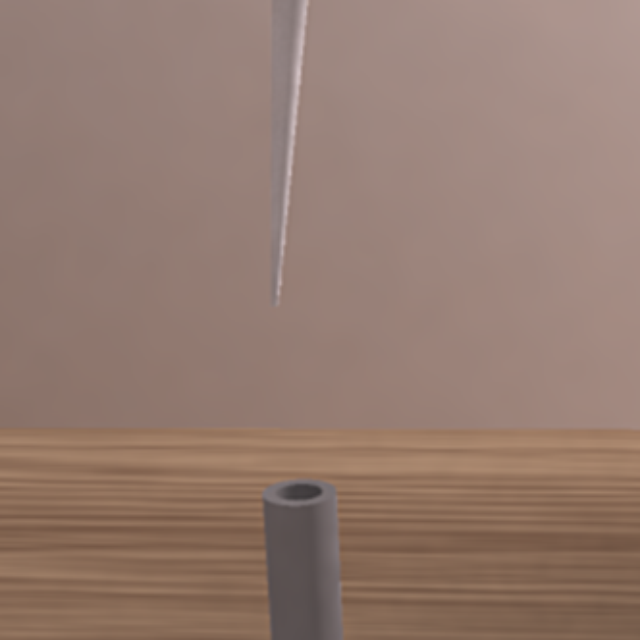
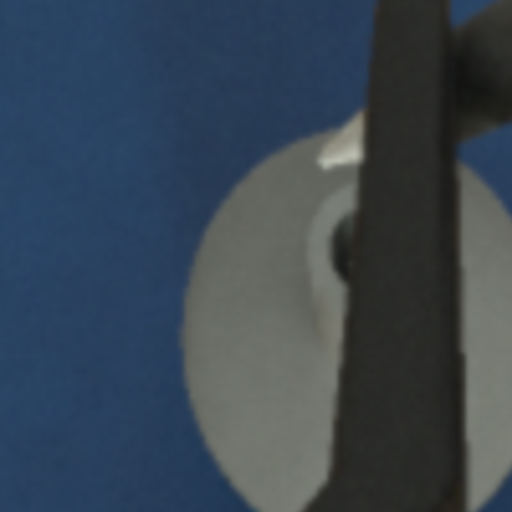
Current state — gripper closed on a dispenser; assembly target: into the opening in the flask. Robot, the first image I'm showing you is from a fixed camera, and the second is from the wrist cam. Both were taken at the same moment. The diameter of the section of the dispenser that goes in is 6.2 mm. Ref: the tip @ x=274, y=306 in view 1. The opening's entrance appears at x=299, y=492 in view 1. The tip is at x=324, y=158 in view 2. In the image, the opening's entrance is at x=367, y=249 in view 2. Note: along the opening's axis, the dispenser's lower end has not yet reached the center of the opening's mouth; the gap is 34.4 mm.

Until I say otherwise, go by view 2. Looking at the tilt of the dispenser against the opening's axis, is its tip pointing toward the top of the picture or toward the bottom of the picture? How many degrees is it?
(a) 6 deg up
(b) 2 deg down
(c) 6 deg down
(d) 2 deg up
a
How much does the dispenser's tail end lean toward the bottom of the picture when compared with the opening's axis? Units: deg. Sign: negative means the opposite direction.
6
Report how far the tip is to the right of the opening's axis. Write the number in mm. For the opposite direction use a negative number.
-4.2
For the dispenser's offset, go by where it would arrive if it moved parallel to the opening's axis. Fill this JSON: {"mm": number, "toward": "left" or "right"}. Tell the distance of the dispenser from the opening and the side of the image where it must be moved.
{"mm": 4.2, "toward": "right"}
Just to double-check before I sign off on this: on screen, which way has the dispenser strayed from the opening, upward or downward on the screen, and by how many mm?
Upward, 2.6 mm
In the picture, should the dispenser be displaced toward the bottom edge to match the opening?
Yes
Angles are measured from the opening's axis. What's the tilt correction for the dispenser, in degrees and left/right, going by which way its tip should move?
9° right
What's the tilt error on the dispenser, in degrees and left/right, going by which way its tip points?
9° left
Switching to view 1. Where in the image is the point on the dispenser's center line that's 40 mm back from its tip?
x=286, y=56
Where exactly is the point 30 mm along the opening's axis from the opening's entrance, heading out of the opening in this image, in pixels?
x=290, y=324
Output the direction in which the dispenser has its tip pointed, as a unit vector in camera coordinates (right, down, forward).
[-0.05, 0.98, 0.22]
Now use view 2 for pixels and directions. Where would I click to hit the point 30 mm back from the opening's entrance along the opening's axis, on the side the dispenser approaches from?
x=369, y=198
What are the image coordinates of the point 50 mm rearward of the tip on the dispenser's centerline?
x=432, y=100
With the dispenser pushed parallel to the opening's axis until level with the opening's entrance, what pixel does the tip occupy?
x=328, y=222
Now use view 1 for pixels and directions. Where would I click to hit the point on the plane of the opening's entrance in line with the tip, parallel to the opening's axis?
x=284, y=501
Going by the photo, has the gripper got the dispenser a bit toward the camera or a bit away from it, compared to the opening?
A bit toward the camera, 4.2 mm.
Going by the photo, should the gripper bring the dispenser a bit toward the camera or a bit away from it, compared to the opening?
A bit away from the camera, 4.2 mm.
